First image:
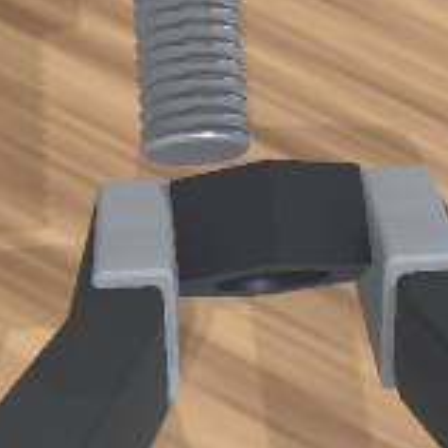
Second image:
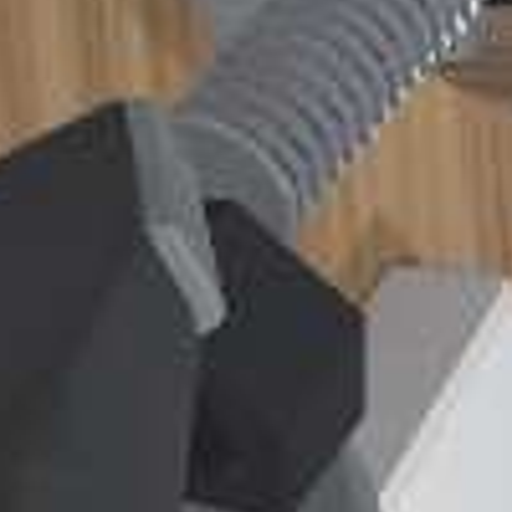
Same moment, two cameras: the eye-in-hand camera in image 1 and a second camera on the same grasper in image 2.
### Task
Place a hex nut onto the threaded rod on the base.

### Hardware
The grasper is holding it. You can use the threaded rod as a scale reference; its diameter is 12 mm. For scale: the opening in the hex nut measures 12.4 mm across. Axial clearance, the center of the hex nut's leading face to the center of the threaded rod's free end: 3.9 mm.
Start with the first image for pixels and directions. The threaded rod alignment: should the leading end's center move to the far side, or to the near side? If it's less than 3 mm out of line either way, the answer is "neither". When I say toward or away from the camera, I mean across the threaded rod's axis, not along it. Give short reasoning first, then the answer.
The first image: leading end at (261, 183), threaded rod at (195, 153)
The second image: leading end at (242, 299), threaded rod at (220, 183)
Let g be the gap along the axis, d the offset away from the first image's camera, and s the offset to the right in the first image
s ≈ 6.7 mm
In the first image it looks 3.6 mm out along the axis: 0.97 g + 0.24 d - 0.01 s = 3.6
In the second image it looks 6.1 mm across the axis (right is positive): -0.52 d + 0.85 s = 6.1
Solving: g = 4.0 mm, d = -0.8 mm
=> neither
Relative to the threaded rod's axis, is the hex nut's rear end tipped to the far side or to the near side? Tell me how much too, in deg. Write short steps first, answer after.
If it were straight, the hex nut would be seen about 78° from end-on
It's seen about 78° from end-on
Its rear end leans 78 - 78 = 0°
=> 0°
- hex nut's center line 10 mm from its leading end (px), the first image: (272, 279)
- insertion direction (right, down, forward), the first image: [-0.07, -0.95, 0.29]
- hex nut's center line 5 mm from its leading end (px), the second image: (200, 353)
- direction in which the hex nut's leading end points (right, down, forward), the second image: [0.59, -0.66, 0.47]
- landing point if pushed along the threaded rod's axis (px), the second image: (275, 259)
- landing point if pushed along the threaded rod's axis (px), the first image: (258, 147)
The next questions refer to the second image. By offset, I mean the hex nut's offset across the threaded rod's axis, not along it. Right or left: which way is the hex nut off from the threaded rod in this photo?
It's off to the right.
